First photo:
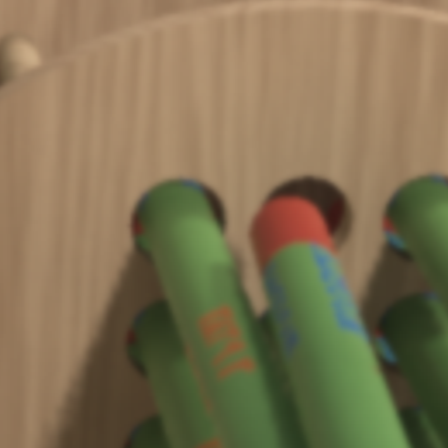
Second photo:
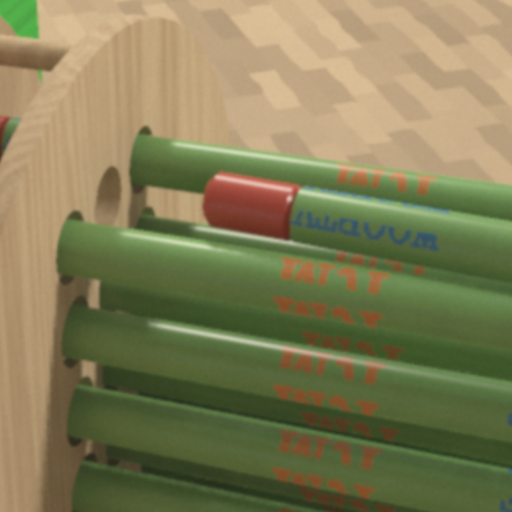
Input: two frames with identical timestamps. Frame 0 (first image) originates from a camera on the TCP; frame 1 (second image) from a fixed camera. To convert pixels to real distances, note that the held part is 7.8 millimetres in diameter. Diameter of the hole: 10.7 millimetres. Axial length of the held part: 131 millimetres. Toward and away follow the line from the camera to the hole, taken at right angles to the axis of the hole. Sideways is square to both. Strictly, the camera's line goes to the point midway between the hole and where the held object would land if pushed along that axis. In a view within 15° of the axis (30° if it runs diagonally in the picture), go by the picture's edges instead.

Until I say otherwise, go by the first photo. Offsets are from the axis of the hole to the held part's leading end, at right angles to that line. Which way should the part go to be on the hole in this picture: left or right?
right
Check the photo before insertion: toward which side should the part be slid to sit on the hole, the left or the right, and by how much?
The right, 2 mm
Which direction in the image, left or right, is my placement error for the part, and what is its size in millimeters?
Left, 2 mm
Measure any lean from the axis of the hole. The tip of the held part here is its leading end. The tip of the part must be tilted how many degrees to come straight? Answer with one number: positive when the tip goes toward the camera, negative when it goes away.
+2.3°
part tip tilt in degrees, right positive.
3.3
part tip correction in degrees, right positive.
-3.3
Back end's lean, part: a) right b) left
b
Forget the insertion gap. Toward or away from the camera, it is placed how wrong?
Too much toward the camera
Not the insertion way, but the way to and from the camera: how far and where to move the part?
9 mm farther from the camera
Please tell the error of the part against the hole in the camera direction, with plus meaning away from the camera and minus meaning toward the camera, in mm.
-9 mm
